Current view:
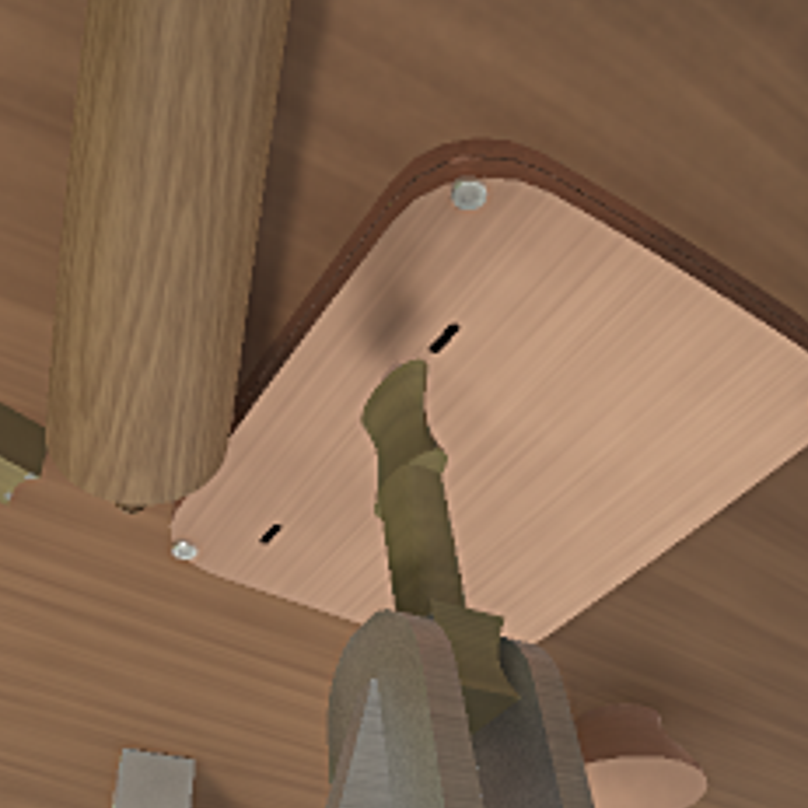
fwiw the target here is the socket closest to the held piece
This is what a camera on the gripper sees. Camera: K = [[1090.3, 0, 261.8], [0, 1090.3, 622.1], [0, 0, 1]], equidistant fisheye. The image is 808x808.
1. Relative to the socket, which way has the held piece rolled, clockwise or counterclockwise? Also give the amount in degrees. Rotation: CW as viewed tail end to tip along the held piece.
Unclear from this view: somewhere between 5 degrees clockwise and 24 degrees counterclockwise. I'd look again from closer, or from another side.

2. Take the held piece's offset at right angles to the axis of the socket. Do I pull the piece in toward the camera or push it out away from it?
Pull it in toward the camera, 5 mm.

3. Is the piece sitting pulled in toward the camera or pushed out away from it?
Pushed out away from the camera, 5 mm.

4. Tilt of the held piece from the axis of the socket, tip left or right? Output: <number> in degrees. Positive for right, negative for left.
-7

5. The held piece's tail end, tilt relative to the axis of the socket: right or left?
right

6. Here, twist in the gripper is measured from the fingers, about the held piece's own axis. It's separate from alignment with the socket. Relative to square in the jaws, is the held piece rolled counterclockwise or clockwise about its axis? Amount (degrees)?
Hard to tell from this view: probably between 19 degrees clockwise and 9 degrees counterclockwise. A closer look or another angle would help.

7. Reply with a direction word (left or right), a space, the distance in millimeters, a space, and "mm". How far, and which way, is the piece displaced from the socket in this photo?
left 8 mm

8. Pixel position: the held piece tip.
[389, 371]

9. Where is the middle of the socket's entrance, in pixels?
[444, 338]

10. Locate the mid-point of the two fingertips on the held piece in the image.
[433, 640]

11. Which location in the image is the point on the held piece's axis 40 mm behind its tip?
[429, 600]

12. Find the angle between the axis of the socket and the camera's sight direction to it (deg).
43 degrees

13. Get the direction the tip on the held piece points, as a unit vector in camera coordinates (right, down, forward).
[-0.05, -0.84, 0.54]

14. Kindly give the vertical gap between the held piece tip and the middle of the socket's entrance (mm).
2 mm

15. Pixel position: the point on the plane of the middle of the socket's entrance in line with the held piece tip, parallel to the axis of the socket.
[389, 362]

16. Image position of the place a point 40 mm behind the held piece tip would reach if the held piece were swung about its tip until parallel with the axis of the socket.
[389, 601]
